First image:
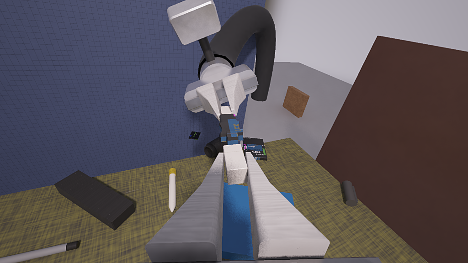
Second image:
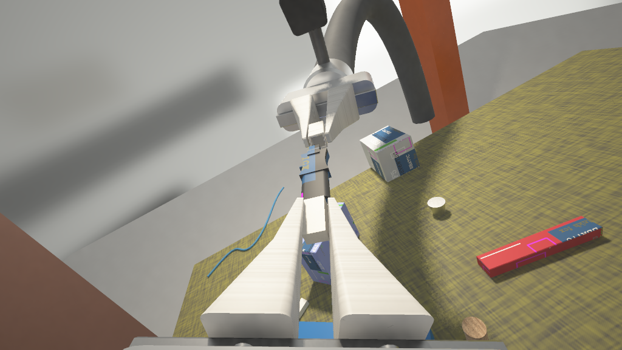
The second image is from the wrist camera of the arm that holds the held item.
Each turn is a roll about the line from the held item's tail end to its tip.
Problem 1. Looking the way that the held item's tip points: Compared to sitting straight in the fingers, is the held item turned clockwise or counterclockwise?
counterclockwise

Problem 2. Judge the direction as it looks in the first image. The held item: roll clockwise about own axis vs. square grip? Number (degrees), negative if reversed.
17.1

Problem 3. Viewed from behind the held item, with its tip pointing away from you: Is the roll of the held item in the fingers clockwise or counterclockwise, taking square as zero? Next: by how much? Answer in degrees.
counterclockwise, 17.1°
